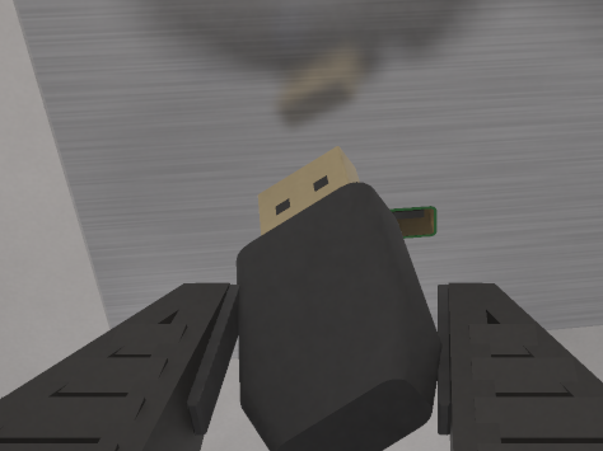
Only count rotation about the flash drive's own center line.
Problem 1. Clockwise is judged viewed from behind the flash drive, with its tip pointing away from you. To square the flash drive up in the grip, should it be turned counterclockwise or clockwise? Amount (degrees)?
28 degrees clockwise

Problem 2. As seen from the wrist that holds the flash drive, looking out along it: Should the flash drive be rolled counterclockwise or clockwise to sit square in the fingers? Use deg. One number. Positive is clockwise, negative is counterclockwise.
28

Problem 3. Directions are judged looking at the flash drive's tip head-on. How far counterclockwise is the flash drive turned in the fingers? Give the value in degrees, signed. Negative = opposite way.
-28
